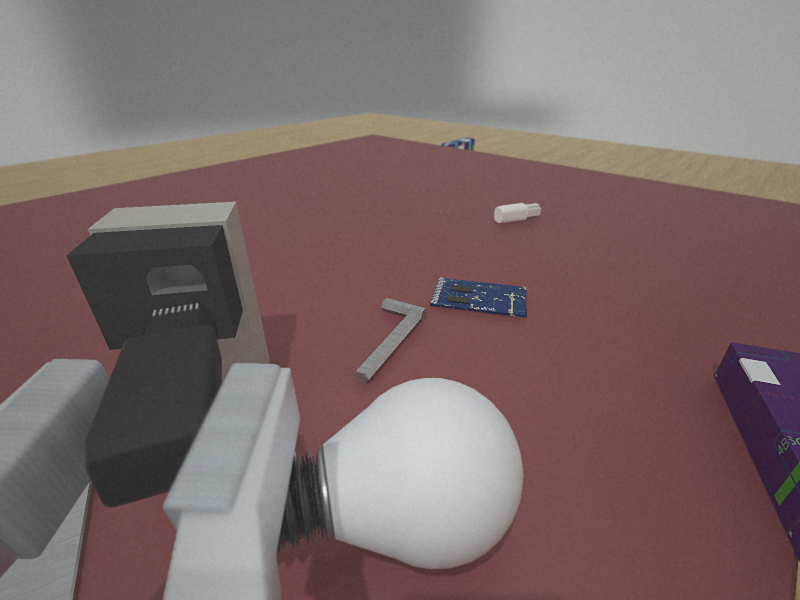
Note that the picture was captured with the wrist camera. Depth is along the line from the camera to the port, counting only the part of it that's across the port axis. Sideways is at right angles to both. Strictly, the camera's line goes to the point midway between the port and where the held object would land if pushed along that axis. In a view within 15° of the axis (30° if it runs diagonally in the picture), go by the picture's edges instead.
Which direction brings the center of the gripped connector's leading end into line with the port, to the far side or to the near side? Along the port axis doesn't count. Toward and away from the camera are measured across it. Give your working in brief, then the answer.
Tip at (180,321), port at (175,279)
Gap along the axis ≈ 28.0 mm
Pushed straight in, it lands at (203,276)
Its miss has a component of 14.8 px to the near side
Scale that way ≈ 2.51 px/mm
Offset = 14.8 / 2.51 = 5.9 mm
Answer: Far side

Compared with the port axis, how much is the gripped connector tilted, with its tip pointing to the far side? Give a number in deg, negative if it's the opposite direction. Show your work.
Tip at (180,321)
50 mm back along its center line: (159,441)
If it were straight, that would be at (106,468)
The difference has a component of 36.0 px to the near side
At about 3.84 px/mm, that's 36.0 / 3.84 = 9.4 mm
Its tail end leans asin(9.4 / 50) = 11° that way, so its tip points to the far side
Answer: 11

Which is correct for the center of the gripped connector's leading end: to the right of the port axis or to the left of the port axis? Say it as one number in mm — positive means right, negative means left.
7.0

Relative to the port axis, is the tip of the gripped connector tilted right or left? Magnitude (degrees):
Left, 6°

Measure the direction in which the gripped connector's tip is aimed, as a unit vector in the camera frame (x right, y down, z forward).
[-0.36, -0.41, 0.84]
